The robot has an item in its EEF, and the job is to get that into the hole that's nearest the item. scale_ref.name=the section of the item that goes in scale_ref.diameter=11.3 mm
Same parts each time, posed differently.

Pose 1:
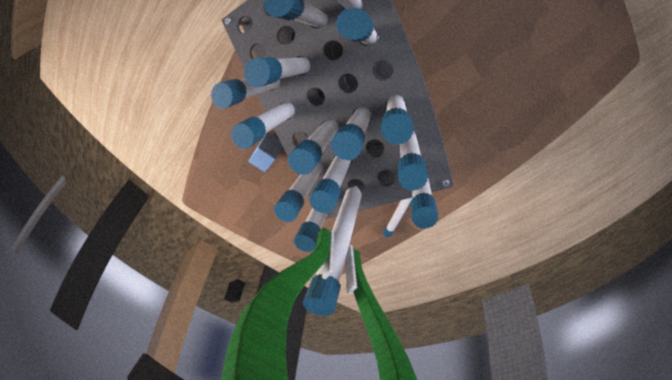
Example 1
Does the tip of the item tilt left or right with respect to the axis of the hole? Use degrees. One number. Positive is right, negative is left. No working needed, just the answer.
0
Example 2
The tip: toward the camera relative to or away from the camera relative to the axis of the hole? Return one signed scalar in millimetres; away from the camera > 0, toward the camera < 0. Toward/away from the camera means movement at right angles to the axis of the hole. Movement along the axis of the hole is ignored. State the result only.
0.2

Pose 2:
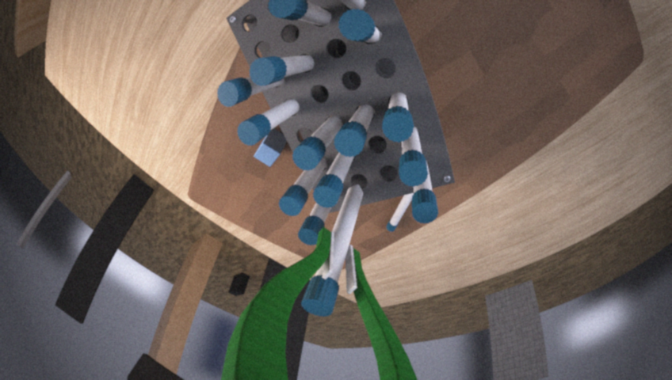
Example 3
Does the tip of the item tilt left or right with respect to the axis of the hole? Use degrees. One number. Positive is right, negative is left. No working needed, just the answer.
0
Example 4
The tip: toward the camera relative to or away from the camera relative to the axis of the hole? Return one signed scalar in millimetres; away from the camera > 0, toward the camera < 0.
0.0

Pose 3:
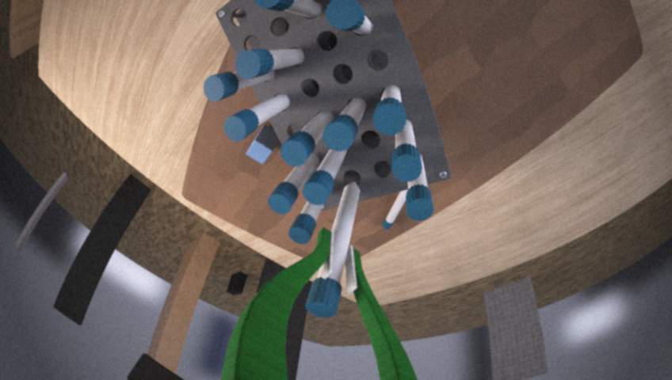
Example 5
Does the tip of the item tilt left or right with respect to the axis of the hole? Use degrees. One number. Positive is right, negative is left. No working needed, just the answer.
-2
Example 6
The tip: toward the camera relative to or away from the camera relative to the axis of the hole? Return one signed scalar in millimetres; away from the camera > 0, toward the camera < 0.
2.6

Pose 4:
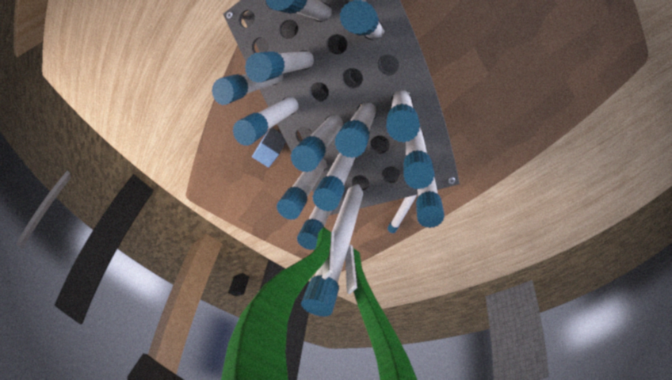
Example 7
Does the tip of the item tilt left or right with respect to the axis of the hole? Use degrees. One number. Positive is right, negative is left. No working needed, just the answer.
0
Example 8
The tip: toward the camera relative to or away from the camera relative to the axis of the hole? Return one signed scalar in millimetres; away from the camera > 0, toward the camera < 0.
2.9
